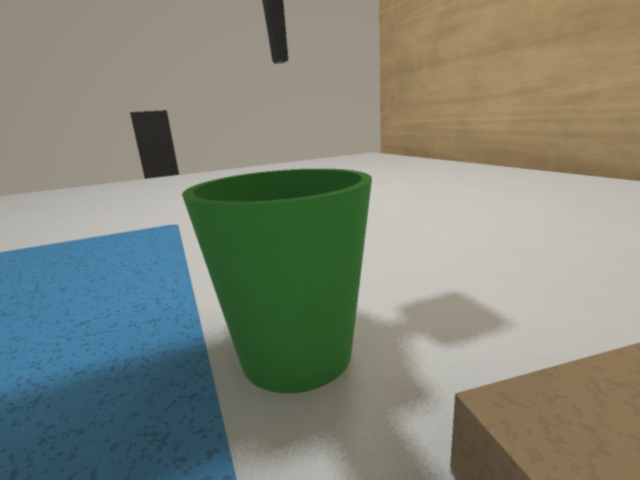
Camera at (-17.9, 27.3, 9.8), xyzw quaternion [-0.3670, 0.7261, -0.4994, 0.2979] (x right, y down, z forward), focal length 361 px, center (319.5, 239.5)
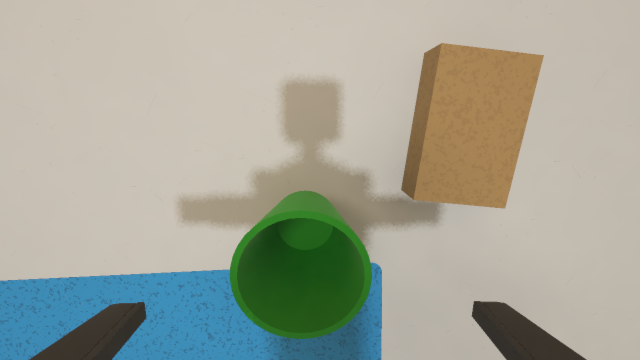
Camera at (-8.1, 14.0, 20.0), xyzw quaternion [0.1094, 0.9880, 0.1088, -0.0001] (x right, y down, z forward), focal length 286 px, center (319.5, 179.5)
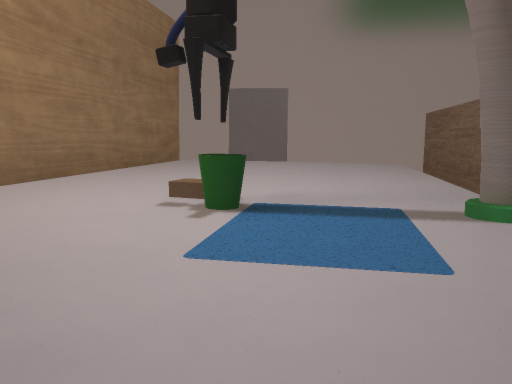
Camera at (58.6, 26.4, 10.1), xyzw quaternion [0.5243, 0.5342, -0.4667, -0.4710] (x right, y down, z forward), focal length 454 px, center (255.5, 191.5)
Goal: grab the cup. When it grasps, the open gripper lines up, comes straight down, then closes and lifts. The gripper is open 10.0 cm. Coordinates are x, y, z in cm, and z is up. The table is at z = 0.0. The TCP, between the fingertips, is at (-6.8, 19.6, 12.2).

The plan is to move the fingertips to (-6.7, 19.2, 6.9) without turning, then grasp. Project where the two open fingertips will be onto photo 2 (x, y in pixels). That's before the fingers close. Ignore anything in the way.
(204, 229) and (410, 229)

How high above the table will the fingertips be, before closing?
6.9 cm

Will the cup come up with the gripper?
No

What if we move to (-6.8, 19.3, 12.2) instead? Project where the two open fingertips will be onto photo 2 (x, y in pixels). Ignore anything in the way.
(144, 299) and (472, 298)

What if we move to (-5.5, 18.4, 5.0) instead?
(192, 206) and (375, 207)
